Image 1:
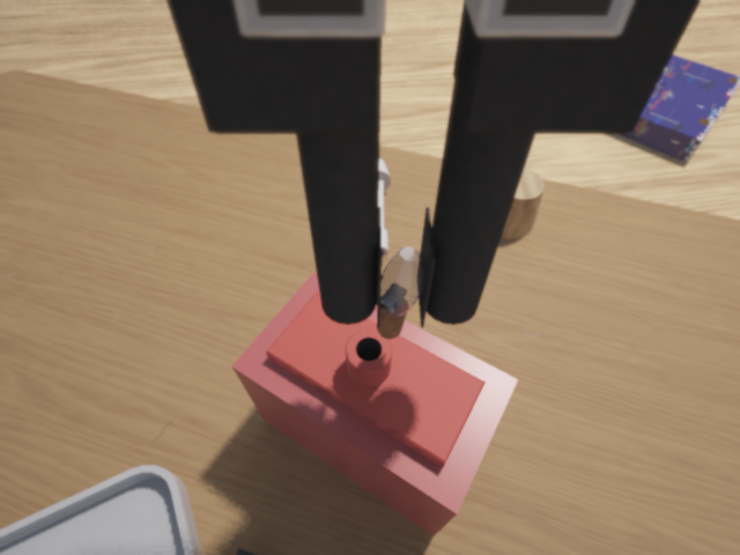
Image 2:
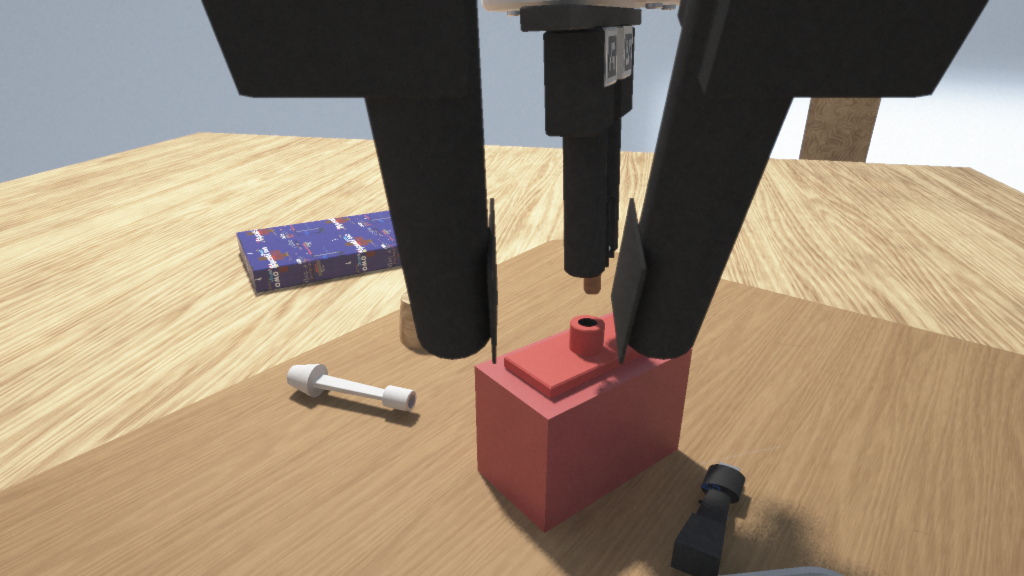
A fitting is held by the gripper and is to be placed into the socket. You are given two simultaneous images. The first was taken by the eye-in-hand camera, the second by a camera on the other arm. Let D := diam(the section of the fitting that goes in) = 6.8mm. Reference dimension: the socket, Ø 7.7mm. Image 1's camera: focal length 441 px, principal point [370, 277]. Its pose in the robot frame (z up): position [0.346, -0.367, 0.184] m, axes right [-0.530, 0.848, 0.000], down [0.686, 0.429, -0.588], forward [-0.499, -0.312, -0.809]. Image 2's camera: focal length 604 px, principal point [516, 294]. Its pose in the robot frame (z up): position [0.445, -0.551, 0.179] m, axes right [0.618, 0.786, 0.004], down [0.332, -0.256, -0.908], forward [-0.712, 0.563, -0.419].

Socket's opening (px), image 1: [368, 349]
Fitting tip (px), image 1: [388, 331]
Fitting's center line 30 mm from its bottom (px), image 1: [408, 255]
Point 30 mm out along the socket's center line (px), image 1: [368, 290]
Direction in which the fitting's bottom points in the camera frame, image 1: [-0.12, 0.64, 0.76]
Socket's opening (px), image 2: [587, 322]
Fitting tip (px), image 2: [592, 292]
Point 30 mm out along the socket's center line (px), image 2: [591, 250]
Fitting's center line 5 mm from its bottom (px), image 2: [592, 280]
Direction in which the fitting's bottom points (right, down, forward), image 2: [0.02, 0.96, 0.29]
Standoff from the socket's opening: 11 mm
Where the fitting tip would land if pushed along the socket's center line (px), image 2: [590, 316]
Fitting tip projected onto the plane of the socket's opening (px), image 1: [386, 349]
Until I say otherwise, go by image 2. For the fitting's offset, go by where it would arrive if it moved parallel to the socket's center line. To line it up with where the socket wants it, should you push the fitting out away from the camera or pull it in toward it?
Pull in
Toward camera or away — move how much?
5 mm toward the camera.
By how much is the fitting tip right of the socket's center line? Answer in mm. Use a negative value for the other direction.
1
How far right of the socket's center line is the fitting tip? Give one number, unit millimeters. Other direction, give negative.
1
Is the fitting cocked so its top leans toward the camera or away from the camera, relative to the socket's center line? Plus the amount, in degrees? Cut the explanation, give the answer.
Away, 8°
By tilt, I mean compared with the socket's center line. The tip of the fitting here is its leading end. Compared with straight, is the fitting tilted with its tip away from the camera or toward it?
It's tilted with its tip toward the camera.
